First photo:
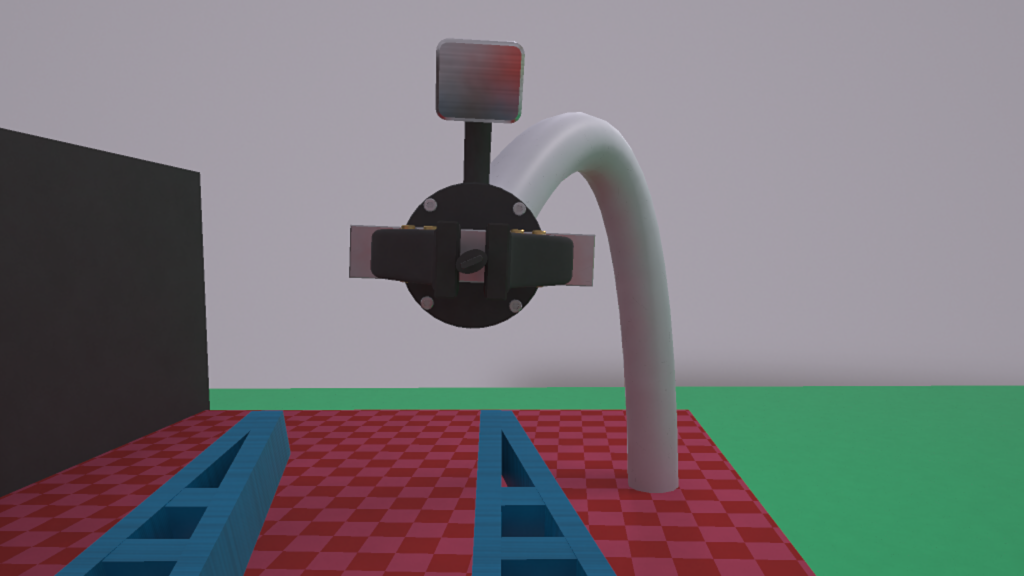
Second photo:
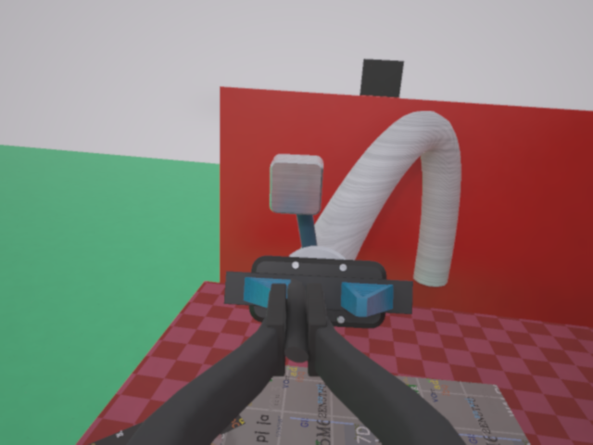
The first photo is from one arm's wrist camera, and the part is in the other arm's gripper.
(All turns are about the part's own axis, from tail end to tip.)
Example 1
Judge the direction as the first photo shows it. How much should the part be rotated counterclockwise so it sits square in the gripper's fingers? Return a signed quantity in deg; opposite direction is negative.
-25
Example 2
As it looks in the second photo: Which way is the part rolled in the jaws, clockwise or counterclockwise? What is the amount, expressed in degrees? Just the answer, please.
25° clockwise
